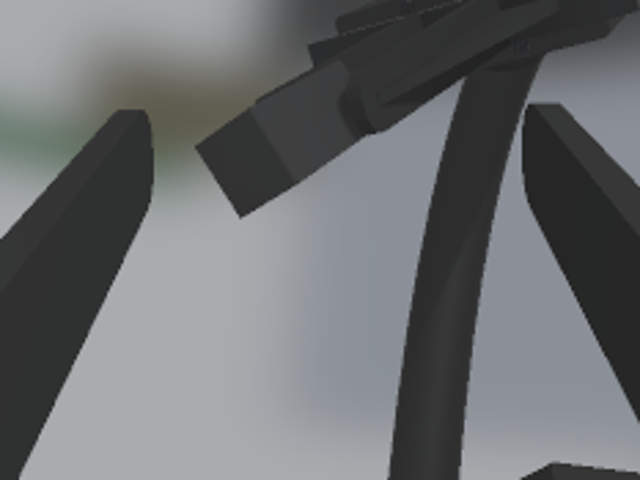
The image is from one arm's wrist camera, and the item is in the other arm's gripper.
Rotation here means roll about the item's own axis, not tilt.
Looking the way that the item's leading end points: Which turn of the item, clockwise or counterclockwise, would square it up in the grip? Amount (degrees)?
counterclockwise, 17°

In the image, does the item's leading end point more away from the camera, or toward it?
toward
